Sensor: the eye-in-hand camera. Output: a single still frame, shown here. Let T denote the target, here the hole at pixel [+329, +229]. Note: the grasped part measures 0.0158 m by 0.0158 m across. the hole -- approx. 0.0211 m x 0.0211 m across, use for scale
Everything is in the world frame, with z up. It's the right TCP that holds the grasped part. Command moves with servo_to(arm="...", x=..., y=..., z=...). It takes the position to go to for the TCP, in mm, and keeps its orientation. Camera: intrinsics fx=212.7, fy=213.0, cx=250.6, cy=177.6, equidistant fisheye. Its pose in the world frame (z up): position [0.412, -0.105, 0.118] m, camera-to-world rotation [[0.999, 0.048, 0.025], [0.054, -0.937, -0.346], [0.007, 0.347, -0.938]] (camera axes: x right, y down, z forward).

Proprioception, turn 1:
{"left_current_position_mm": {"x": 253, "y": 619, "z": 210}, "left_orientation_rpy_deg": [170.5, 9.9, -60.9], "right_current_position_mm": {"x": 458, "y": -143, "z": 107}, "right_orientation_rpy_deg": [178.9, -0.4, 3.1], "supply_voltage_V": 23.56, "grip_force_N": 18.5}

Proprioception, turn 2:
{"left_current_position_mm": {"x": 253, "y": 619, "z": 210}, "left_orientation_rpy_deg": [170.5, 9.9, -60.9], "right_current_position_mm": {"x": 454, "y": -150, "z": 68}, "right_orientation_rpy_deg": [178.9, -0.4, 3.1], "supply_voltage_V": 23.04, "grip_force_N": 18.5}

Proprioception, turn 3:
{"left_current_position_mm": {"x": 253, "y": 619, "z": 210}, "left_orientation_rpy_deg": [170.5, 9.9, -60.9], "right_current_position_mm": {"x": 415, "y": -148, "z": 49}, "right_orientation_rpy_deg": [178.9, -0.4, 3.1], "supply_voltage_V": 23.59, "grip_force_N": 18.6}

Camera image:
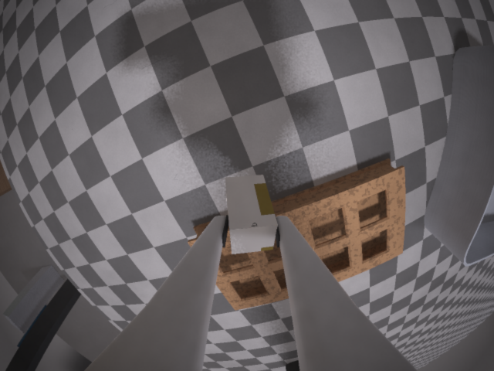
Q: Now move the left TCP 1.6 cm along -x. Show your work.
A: Now at {"x": 253, "y": 619, "z": 210}
Move by {"x": -16, "y": 0, "z": 0}
x: 253 - 16 = 237
y: 619 + 0 = 619
z: 210 + 0 = 210
Answer: servo_to(arm="left", x=237, y=619, z=210)
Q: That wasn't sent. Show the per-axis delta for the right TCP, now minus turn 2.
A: {"x": -39, "y": 2, "z": -19}
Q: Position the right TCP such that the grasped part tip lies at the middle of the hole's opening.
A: servo_to(arm="right", x=466, y=-178, z=34)
